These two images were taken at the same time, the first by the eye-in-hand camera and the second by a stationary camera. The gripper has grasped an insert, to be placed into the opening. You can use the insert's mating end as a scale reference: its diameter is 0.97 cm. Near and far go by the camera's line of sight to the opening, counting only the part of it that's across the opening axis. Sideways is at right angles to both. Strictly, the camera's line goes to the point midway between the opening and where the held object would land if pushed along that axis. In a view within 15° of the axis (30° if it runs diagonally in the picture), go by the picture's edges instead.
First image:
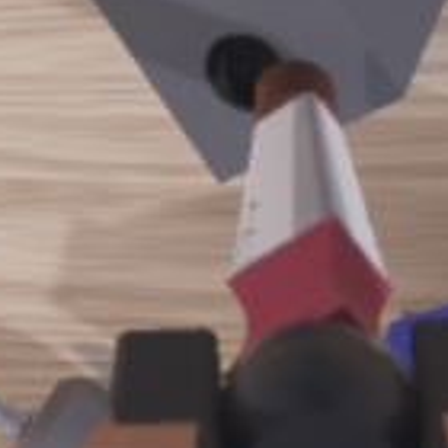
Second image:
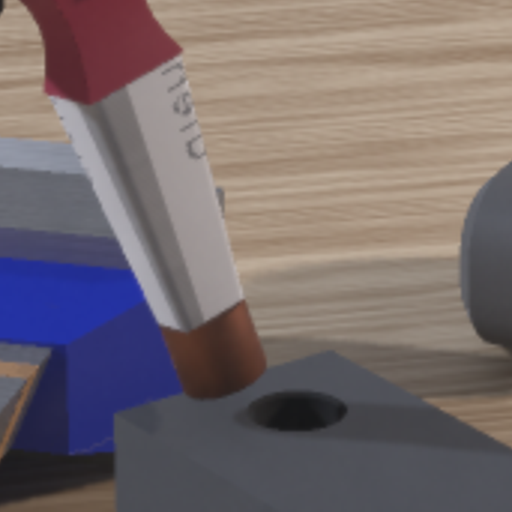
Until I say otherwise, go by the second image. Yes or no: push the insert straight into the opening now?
No. Tilt the insert's tail end 18° right, pivoting on its leading end. Move the insert 8 mm right and 1 mm away from the camera. Then slide it straight in.
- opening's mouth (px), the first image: (245, 73)
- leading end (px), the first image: (295, 93)
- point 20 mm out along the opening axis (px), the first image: (191, 155)
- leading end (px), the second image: (226, 378)
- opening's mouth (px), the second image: (296, 410)
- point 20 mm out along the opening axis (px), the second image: (294, 240)
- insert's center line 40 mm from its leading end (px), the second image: (106, 53)
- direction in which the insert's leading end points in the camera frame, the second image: [0.31, 0.91, 0.28]
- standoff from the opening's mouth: 4 mm
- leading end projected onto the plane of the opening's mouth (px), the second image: (226, 414)
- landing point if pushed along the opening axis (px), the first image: (305, 77)
